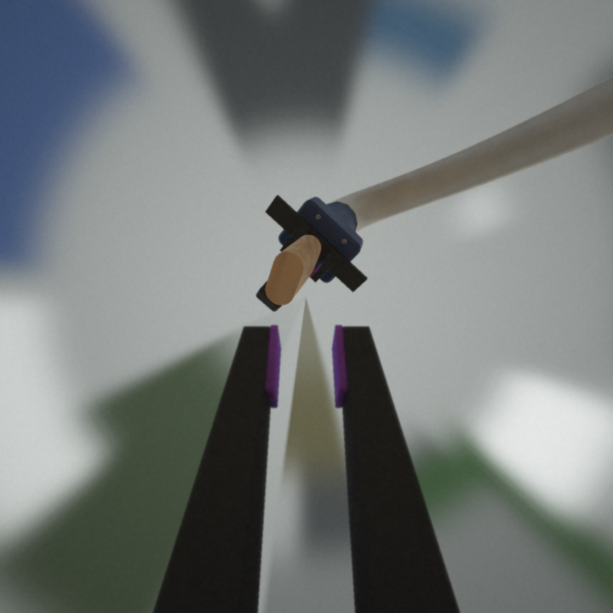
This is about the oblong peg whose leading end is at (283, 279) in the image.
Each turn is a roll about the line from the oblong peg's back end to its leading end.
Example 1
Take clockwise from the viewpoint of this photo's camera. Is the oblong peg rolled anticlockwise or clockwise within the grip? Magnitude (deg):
20 degrees anticlockwise
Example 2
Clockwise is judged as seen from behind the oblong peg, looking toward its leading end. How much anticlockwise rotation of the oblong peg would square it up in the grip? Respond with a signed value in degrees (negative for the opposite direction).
20
